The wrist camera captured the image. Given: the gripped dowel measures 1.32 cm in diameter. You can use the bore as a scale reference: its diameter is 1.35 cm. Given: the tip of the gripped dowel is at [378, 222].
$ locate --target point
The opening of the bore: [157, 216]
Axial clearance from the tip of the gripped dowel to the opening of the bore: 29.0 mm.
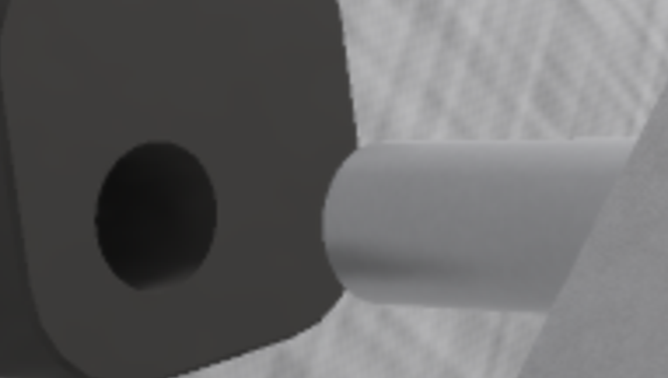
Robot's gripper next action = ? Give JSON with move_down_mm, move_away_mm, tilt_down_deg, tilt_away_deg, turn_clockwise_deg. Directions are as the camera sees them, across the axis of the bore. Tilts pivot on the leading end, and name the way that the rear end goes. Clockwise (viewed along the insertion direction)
{"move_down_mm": 0.0, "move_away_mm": 0.1, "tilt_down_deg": 0, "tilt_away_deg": 0, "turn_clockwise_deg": 0}

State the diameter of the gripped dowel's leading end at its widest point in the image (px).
144 px

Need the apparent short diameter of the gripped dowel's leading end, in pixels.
105 px

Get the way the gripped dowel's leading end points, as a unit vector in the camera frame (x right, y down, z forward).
[-0.76, 0.06, 0.65]

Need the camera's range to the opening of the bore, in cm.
20.5 cm

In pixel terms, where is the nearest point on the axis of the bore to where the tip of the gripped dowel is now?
[379, 222]

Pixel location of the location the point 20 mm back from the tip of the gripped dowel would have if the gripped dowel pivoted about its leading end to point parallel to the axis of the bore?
[560, 226]
